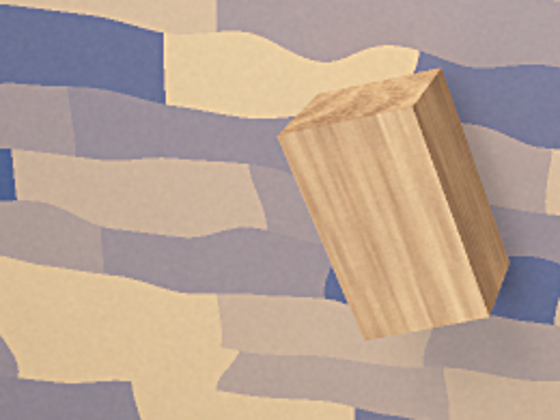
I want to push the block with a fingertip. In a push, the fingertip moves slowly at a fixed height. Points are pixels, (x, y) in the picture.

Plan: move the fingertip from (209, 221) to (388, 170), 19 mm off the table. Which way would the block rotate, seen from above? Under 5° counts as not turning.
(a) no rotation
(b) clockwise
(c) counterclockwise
b
